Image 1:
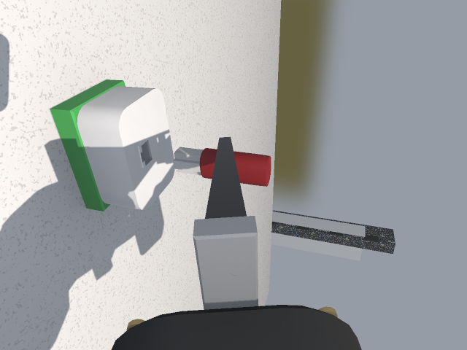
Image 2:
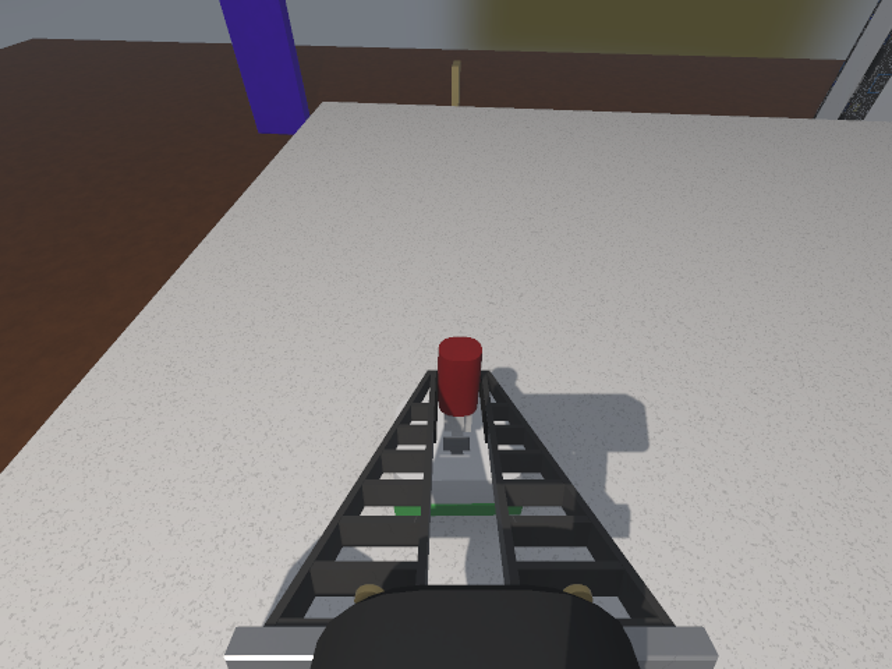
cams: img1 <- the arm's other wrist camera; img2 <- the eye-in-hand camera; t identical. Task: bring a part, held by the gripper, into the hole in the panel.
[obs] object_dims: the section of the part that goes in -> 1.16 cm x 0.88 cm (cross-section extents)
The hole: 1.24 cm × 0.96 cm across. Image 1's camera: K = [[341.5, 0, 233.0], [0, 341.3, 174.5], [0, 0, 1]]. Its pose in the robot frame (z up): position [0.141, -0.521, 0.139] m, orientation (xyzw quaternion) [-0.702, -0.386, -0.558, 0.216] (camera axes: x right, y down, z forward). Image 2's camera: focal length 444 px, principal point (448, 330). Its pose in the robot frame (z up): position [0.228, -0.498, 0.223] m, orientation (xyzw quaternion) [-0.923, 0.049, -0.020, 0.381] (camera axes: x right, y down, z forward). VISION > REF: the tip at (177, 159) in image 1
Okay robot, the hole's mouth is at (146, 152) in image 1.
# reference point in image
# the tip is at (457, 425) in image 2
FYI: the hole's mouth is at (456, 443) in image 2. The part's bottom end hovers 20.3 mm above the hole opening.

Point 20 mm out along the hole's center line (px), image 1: (179, 156)
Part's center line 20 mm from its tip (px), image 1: (213, 164)
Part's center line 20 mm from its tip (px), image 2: (458, 397)
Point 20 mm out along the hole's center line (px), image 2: (457, 419)
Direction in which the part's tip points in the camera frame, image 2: [-0.01, 0.71, 0.70]
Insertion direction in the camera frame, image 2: [0.00, 0.70, 0.71]
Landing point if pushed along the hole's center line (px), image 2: (456, 449)
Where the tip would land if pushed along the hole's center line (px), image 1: (144, 155)
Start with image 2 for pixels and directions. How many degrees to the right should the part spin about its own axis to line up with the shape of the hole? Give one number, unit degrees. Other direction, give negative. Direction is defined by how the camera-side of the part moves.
0.7
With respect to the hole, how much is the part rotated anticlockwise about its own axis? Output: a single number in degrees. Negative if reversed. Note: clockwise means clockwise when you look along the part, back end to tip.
-0.7
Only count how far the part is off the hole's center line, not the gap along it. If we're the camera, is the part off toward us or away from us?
toward us
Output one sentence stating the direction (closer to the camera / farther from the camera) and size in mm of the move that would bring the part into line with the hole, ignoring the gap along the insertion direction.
Move it 3 mm farther from the camera.
